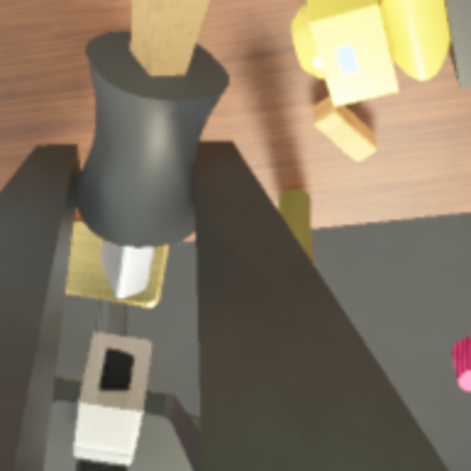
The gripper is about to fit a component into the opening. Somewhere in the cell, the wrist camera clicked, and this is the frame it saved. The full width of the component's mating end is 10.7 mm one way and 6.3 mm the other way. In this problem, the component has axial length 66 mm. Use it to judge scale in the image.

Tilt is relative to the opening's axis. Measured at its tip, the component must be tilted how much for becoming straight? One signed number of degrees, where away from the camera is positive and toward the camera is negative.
+8°
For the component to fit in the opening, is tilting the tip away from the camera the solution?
Yes
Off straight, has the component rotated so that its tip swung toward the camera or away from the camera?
Toward the camera
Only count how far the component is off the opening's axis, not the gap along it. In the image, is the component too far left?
Yes
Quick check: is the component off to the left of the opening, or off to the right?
It's off to the left.
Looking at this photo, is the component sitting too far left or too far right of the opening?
It's sitting too far left.
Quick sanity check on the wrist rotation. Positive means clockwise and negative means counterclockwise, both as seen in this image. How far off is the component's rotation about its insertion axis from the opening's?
-28°
